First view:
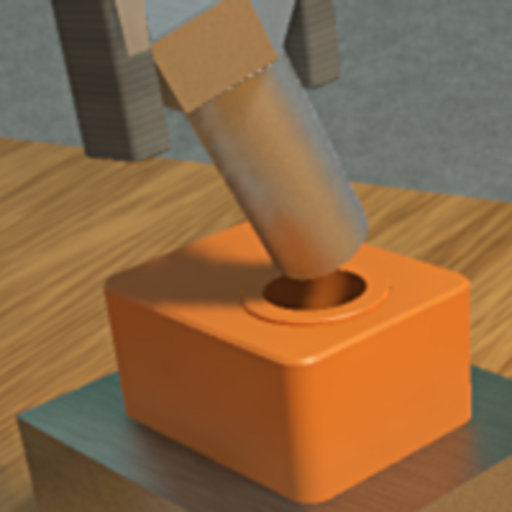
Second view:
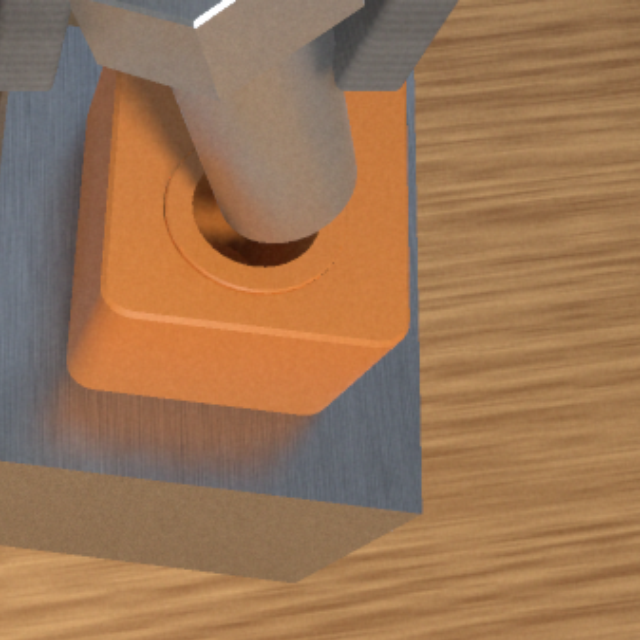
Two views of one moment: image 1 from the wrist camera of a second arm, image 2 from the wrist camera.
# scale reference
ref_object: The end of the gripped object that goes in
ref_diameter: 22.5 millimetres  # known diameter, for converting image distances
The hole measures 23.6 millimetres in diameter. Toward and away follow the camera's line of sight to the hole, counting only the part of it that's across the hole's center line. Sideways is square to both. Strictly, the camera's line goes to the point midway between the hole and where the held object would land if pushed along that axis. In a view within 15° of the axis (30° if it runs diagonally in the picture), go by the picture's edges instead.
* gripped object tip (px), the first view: (319, 239)
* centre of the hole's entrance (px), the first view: (314, 289)
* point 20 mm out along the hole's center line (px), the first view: (307, 200)
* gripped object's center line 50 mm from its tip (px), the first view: (217, 53)
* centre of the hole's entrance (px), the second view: (256, 209)
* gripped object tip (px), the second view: (285, 183)
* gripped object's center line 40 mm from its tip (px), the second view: (244, 37)
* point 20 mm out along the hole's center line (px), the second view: (299, 143)
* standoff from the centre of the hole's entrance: 11.6 mm
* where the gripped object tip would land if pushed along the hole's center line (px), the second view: (261, 219)
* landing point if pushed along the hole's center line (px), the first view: (323, 289)
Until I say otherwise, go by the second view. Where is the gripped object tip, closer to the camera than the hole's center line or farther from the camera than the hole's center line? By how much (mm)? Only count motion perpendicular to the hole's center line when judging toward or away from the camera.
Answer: closer, 1.3 mm
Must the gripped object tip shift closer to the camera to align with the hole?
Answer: no
